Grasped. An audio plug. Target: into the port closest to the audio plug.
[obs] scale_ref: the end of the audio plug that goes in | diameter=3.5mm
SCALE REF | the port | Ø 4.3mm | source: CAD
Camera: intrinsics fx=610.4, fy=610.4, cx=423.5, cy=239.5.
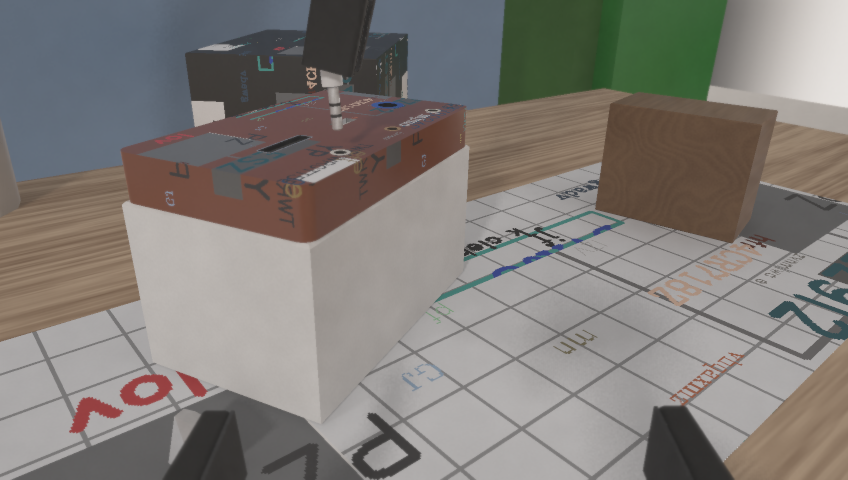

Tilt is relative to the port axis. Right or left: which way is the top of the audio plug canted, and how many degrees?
Left, 5 degrees
